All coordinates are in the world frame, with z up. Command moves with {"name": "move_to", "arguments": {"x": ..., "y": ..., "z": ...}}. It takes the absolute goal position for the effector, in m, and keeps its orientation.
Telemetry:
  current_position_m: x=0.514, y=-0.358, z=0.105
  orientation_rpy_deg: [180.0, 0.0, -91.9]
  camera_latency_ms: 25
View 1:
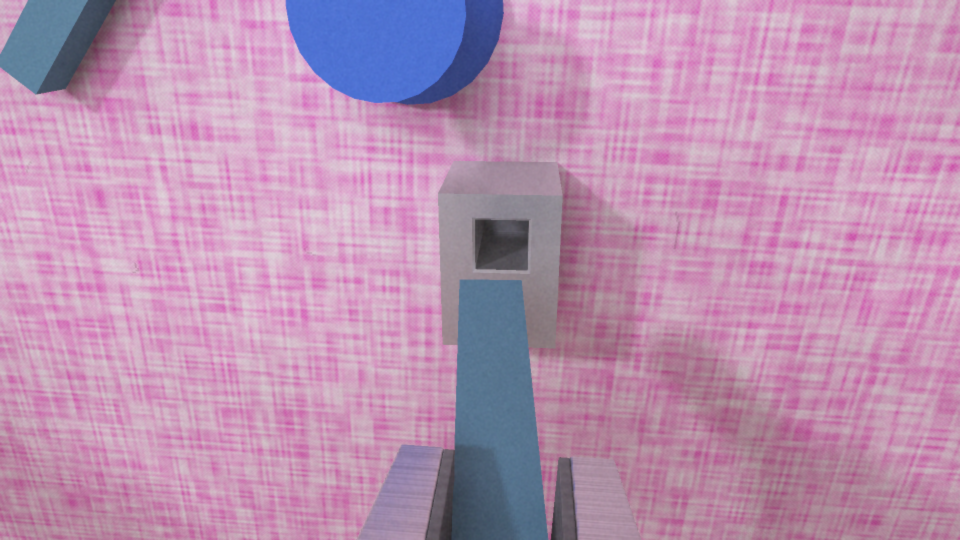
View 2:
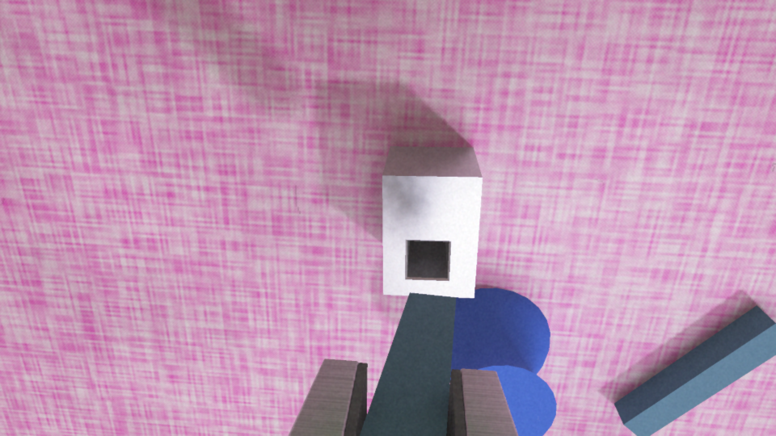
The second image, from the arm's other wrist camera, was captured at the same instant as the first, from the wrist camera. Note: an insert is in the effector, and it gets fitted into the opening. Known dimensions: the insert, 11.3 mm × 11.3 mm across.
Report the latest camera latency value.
25 ms

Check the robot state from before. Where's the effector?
x=0.514, y=-0.358, z=0.105
